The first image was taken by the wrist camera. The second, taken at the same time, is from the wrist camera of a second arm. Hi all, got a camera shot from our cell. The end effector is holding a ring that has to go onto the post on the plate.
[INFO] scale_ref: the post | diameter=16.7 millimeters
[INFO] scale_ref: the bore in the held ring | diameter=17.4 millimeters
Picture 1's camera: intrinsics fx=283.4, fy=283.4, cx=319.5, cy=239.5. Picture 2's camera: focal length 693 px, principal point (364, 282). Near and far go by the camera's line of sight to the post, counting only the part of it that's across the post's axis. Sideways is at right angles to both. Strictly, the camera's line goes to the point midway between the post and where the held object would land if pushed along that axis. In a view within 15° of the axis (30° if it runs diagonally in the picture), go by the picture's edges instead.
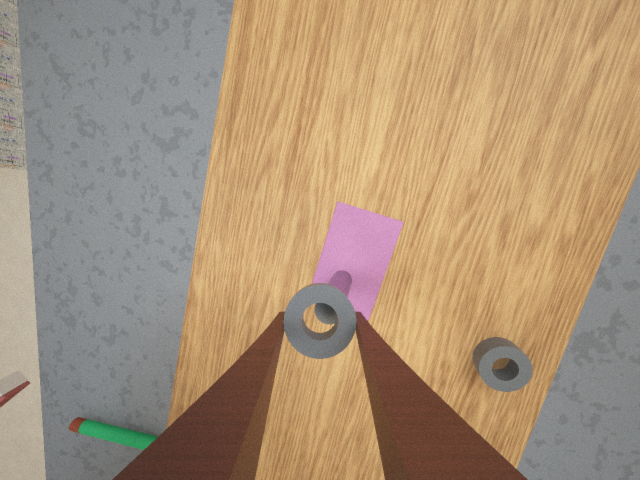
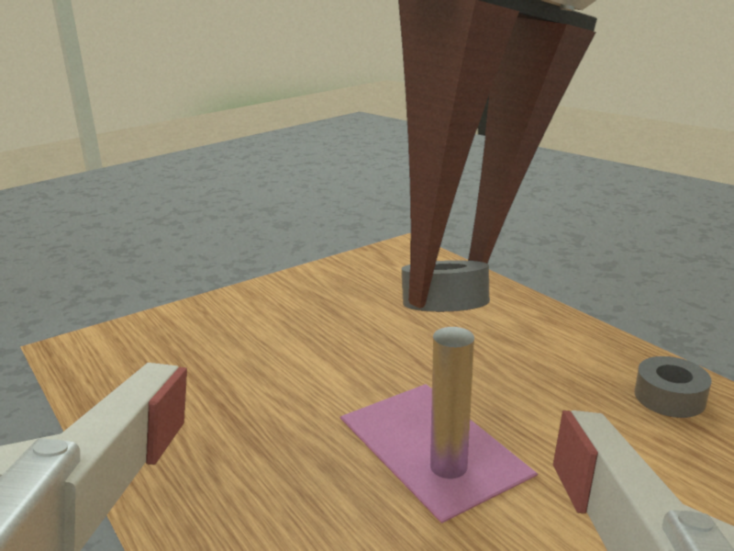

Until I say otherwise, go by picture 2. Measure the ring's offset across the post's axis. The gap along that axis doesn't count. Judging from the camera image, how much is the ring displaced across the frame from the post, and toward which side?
3.6 mm toward the left
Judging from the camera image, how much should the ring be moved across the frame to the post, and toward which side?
3.6 mm toward the right
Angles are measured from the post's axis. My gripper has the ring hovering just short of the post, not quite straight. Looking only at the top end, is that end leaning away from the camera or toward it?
Away from the camera.
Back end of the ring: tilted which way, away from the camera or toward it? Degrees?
Away from the camera, 16°
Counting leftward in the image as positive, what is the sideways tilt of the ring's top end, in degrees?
4°
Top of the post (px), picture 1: (328, 310)
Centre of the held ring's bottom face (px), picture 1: (320, 315)
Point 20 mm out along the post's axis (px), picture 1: (322, 325)
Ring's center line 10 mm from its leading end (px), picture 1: (320, 319)
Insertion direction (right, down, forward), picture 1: [0.19, -0.12, 0.97]
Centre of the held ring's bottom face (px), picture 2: (445, 303)
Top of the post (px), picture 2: (453, 336)
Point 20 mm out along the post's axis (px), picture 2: (455, 292)
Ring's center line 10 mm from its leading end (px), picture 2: (445, 278)
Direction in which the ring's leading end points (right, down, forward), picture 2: [0.05, 0.99, 0.16]
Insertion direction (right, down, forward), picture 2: [0.02, 0.90, 0.43]
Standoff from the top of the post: 15.4 mm
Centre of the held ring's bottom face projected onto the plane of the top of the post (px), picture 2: (444, 336)
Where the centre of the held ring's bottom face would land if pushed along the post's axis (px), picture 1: (325, 305)
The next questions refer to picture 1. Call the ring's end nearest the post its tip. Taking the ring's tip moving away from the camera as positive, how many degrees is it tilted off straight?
15°
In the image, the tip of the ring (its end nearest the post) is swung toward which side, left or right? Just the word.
left
